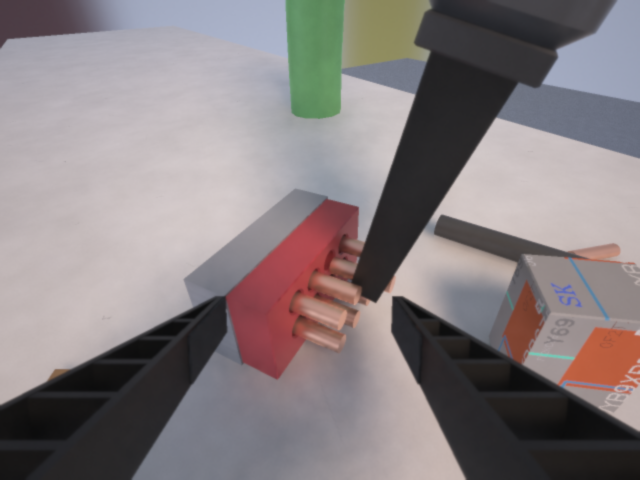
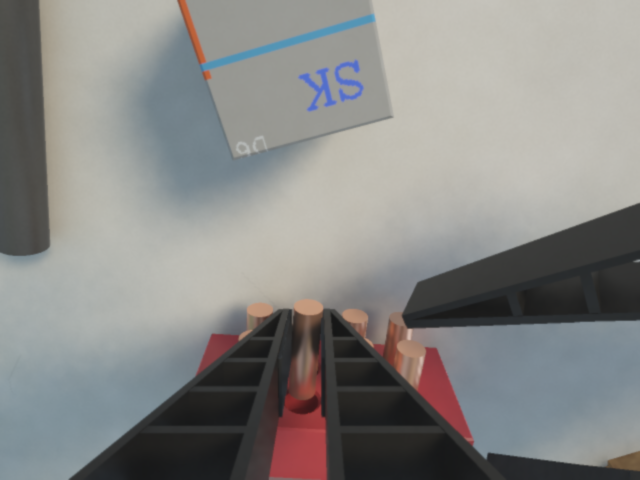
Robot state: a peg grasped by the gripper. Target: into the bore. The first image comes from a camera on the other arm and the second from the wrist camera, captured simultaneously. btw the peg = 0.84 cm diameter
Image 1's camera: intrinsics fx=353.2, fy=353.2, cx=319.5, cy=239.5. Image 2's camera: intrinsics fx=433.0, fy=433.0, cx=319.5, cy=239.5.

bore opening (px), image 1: (329, 261)
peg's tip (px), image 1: (333, 265)
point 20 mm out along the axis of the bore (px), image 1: (367, 273)
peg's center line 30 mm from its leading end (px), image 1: (391, 284)
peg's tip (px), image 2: (301, 390)
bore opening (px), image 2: (301, 399)
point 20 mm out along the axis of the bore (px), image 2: (306, 346)
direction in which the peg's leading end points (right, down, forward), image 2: [-0.08, 0.92, 0.39]
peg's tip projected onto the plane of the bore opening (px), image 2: (301, 394)
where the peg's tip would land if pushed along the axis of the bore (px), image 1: (330, 263)

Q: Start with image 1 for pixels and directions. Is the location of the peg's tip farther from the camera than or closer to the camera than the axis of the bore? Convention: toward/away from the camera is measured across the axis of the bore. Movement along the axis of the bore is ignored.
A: farther

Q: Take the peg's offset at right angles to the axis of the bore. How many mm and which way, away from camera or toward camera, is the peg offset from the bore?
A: 1.5 mm away from the camera.

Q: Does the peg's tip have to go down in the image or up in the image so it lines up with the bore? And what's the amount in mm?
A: up, 1.4 mm

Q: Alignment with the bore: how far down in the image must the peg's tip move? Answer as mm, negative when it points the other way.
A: -1.4

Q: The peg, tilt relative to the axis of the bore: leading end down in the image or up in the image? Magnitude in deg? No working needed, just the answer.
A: 0 degrees
